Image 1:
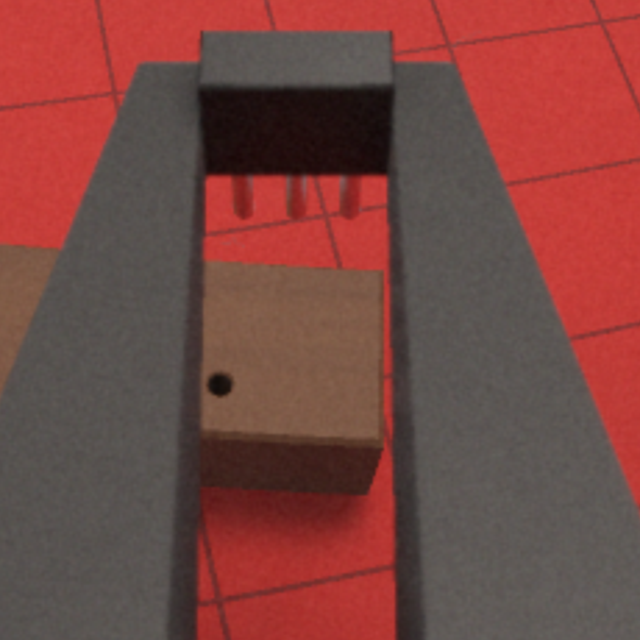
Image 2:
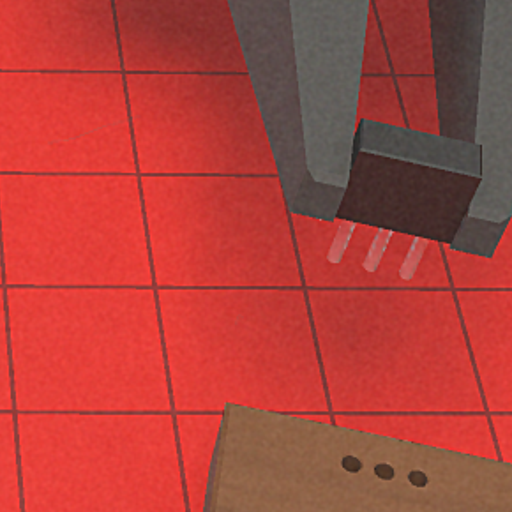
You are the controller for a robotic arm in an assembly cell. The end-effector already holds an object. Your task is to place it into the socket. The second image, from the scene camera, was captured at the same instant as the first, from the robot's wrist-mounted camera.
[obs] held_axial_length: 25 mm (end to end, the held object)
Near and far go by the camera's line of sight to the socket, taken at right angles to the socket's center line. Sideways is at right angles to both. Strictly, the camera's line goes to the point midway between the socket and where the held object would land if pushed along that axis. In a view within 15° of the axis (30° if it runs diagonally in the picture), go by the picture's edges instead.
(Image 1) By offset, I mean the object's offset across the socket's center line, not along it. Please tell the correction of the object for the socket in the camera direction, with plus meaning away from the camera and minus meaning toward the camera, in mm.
+1 mm
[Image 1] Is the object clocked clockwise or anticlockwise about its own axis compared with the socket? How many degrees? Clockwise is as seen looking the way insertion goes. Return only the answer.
1.7° anticlockwise
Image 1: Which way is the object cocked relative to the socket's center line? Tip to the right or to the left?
right
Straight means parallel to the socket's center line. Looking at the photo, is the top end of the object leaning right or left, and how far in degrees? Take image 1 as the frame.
Left, 4.1°
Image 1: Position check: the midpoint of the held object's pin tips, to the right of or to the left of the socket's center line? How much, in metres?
0.011 m right
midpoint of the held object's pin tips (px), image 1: (296, 210)
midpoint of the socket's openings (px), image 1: (178, 381)
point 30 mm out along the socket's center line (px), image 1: (179, 265)
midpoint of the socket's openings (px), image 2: (384, 470)
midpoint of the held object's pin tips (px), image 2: (369, 265)
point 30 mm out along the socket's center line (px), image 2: (427, 350)
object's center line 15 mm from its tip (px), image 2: (400, 196)
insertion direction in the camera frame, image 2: [-0.04, 0.72, 0.69]
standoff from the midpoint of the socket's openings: 0.044 m
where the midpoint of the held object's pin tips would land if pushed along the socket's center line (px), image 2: (312, 449)
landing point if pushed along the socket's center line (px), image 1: (269, 394)
